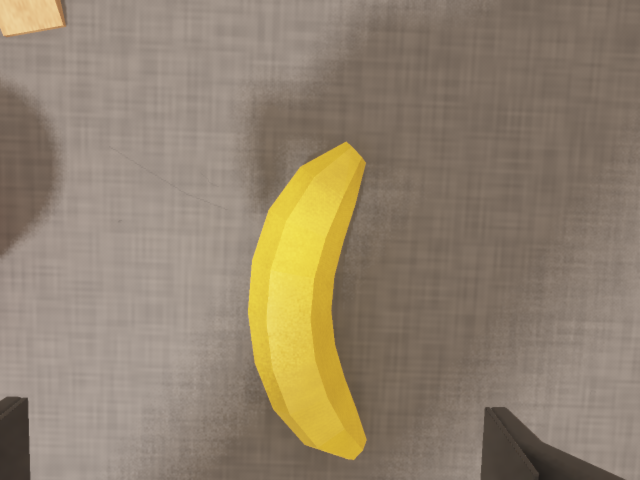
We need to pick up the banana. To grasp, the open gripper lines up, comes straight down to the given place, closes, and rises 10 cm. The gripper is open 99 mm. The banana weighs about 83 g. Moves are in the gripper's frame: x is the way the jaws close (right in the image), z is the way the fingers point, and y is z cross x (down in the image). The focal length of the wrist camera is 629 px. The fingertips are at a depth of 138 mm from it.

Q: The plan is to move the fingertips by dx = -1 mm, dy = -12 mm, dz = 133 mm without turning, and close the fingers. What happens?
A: It's held firmly, and lifts cleanly.

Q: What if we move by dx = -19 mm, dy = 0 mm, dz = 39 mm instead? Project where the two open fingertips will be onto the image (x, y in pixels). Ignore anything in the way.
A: (24, 384) and (378, 392)
